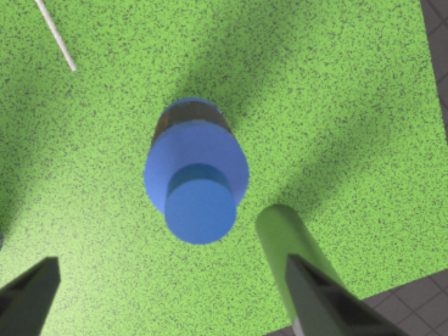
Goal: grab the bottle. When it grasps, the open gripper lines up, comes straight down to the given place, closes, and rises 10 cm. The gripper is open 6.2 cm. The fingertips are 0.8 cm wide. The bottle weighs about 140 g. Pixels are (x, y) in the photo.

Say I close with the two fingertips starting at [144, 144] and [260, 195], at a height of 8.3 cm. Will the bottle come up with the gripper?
Yes
